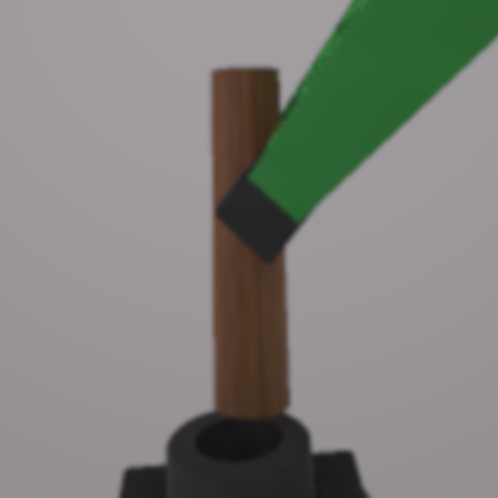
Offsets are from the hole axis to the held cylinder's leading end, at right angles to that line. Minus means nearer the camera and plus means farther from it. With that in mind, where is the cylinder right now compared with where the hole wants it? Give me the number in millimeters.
+3.7 mm

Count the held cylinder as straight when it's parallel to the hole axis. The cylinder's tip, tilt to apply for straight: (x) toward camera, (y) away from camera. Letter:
y

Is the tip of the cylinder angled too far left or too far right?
Too far left

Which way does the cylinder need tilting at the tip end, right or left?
Right

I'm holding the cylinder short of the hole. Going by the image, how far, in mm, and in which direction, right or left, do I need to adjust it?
2.3 mm, left
